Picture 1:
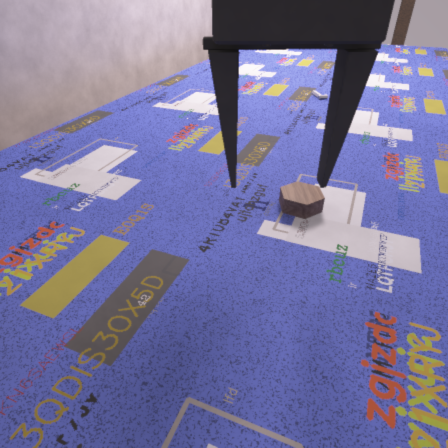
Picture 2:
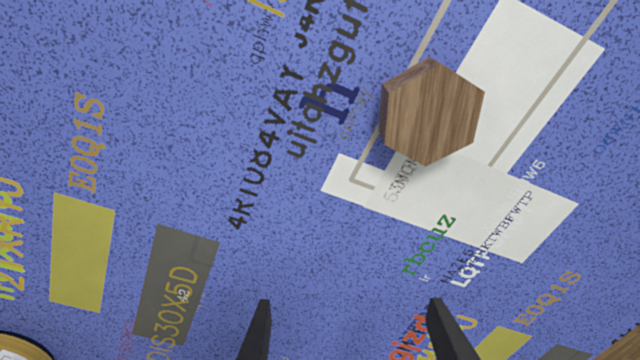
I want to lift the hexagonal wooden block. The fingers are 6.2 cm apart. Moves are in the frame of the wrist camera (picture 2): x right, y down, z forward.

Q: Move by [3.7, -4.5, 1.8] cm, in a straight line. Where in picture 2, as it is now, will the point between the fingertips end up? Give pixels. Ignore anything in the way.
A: [428, 194]

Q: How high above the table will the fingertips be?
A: 2.4 cm

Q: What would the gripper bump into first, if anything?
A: Nothing
